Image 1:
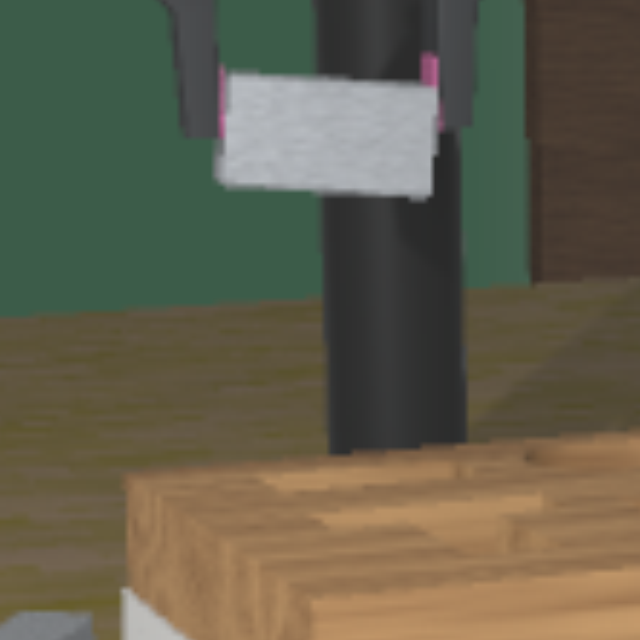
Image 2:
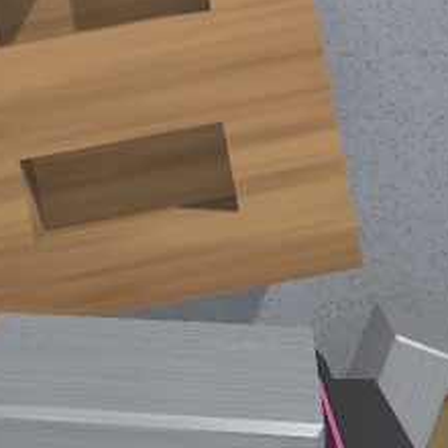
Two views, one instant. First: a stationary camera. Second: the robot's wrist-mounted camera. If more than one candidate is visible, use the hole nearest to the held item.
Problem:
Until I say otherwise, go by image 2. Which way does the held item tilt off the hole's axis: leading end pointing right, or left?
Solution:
Right
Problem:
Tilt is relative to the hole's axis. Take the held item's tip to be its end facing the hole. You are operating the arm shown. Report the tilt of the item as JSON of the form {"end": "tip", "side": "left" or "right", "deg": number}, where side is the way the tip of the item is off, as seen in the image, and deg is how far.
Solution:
{"end": "tip", "side": "right", "deg": 5.6}
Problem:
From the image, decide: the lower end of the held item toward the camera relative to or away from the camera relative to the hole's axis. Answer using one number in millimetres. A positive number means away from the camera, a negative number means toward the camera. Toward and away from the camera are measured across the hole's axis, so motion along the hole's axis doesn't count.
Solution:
10
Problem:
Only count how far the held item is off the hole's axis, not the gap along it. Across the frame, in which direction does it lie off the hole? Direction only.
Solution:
right
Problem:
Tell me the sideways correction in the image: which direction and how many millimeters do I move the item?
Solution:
Left, 10 mm
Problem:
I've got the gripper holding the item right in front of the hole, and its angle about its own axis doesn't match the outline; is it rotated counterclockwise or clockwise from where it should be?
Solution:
It's rotated 10.7° clockwise from where it should be.
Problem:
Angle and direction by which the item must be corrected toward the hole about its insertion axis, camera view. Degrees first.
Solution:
10.7° counterclockwise
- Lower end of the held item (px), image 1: (320, 189)
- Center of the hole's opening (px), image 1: (370, 475)
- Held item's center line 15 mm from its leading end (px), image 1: (324, 126)
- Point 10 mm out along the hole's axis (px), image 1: (369, 433)
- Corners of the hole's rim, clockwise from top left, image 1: (254, 476), (453, 459), (487, 475), (282, 492)
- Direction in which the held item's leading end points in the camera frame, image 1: [-0.06, 0.99, 0.09]
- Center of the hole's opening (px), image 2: (129, 186)
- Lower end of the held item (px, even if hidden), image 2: (152, 384)
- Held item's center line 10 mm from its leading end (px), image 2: (143, 422)
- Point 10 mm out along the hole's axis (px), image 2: (126, 198)
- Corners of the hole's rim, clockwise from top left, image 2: (18, 160), (222, 121), (239, 212), (35, 250)
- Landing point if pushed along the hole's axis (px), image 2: (163, 235)
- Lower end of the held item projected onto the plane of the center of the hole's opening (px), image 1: (328, 468)
